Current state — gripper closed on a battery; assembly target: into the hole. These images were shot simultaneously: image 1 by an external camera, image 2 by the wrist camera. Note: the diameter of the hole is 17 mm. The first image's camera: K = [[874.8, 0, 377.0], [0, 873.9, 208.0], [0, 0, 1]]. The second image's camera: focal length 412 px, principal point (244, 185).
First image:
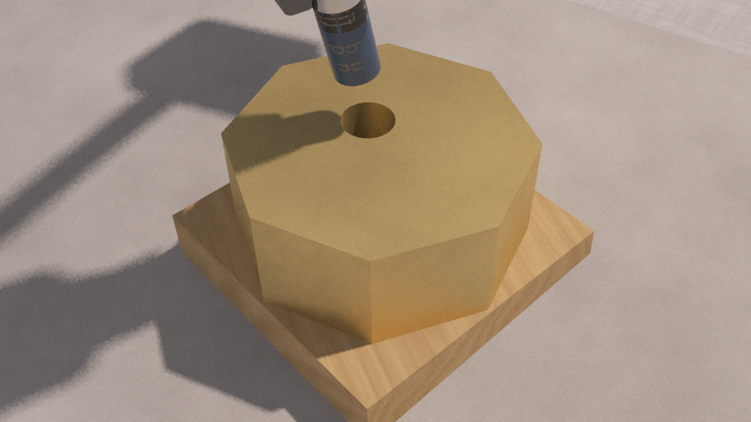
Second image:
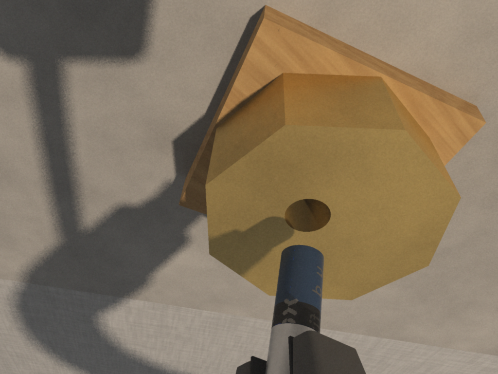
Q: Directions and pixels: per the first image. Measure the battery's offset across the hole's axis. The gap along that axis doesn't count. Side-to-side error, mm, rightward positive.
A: -3 mm
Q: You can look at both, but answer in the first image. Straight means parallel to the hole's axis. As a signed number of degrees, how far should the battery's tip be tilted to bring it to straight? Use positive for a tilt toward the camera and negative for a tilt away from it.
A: +5°
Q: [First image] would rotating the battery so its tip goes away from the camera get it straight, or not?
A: no
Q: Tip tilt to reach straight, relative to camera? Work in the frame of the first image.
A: 5° toward the camera.
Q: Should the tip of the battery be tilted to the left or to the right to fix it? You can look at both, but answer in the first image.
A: The tip should be tilted to the left.
